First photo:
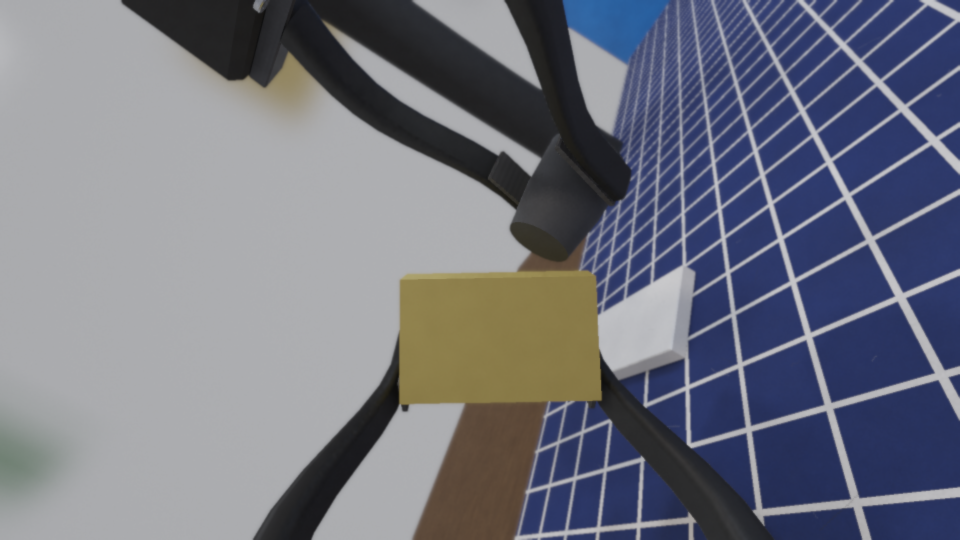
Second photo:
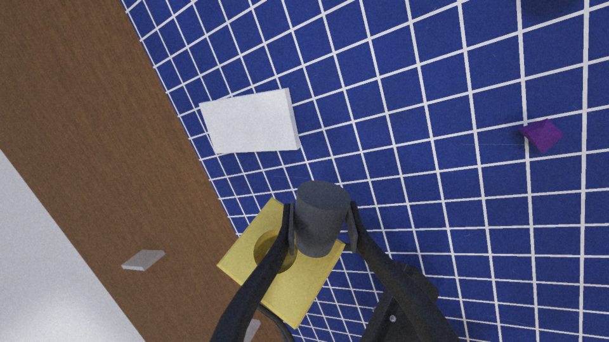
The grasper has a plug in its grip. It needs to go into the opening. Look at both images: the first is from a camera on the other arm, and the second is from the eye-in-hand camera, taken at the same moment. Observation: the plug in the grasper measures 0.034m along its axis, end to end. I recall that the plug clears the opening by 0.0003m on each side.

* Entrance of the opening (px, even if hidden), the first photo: [491, 279]
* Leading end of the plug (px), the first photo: [537, 242]
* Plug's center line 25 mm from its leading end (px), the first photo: [574, 182]
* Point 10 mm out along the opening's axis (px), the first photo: [491, 252]
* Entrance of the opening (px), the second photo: [275, 250]
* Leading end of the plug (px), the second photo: [313, 243]
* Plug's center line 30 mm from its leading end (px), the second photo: [322, 200]
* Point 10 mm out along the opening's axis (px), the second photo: [273, 246]
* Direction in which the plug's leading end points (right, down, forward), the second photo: [-0.14, 0.88, 0.45]
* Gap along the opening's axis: 10.2 mm
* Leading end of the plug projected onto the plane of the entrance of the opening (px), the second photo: [313, 248]
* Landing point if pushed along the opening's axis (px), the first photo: [538, 275]

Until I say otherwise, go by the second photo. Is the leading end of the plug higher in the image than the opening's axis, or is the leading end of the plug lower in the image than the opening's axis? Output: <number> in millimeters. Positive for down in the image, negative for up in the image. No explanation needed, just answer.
-1.4

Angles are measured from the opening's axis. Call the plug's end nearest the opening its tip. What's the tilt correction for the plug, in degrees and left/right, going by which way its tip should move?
9.6° right

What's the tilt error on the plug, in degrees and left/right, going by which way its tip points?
9.6° left

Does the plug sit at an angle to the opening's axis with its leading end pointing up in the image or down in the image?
Down

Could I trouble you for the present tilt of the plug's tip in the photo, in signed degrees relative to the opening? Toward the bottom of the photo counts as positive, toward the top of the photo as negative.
+32.4°

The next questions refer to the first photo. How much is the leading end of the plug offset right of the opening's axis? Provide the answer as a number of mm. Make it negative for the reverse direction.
15.7

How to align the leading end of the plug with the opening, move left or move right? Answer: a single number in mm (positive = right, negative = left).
-15.7
